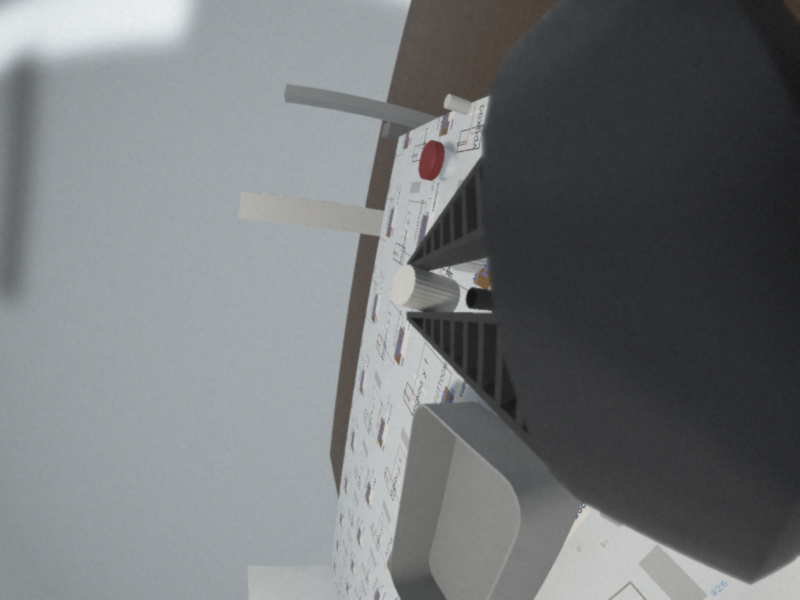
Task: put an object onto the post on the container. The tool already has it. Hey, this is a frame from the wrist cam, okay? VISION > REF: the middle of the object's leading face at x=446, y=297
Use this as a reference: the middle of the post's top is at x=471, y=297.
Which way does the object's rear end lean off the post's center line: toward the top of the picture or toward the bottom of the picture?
Up
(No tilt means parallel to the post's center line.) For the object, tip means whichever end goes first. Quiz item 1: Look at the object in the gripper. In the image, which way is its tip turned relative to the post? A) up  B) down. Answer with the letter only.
B
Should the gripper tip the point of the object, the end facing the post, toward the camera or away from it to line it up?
Toward the camera
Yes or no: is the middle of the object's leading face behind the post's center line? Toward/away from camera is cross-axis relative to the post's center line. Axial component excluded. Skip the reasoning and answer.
No
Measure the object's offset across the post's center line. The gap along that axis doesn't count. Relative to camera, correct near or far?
Far
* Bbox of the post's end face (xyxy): [465, 287, 477, 308]
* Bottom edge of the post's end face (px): x=469, y=308
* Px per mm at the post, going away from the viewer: 1.0
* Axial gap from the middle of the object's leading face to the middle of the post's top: 19 mm
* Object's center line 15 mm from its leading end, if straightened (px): x=417, y=294
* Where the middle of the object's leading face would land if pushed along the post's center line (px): x=480, y=301
